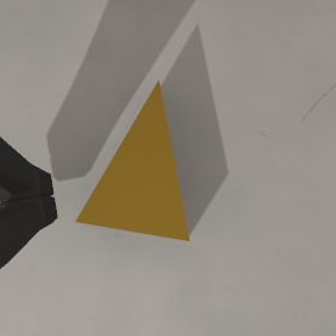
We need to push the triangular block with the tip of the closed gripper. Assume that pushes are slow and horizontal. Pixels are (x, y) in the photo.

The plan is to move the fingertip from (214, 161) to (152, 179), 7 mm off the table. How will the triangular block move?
It slides along with almost no turn.
